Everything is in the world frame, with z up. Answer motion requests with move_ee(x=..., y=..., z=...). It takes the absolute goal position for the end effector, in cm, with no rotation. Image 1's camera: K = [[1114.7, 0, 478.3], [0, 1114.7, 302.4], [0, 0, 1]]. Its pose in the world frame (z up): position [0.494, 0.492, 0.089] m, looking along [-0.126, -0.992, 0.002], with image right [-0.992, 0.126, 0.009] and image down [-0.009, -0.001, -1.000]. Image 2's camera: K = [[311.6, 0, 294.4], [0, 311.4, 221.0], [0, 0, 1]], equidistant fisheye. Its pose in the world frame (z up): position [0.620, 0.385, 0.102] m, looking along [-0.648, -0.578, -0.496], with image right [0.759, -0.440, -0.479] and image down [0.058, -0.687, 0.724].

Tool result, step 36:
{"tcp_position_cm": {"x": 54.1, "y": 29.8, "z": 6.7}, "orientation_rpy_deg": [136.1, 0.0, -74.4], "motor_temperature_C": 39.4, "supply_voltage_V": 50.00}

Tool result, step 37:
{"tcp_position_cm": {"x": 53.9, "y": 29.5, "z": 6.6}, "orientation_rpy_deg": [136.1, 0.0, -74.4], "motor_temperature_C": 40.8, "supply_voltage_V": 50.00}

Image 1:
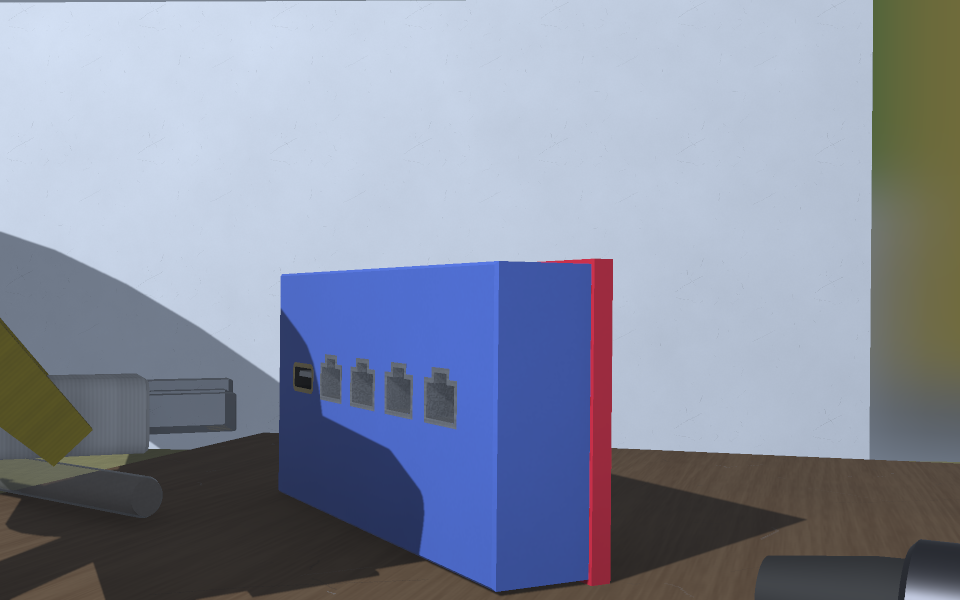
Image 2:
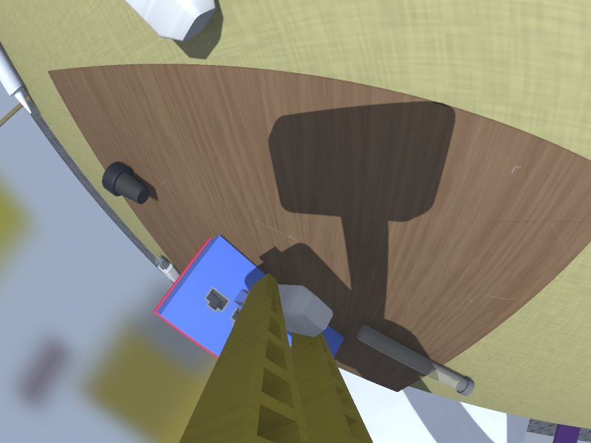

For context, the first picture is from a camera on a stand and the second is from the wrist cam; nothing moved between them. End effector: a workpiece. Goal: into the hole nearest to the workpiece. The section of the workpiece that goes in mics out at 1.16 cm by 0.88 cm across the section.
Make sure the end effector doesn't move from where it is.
move_ee(x=53.9, y=29.5, z=6.6)

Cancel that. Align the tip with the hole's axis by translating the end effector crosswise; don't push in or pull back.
move_ee(x=53.9, y=29.5, z=6.6)
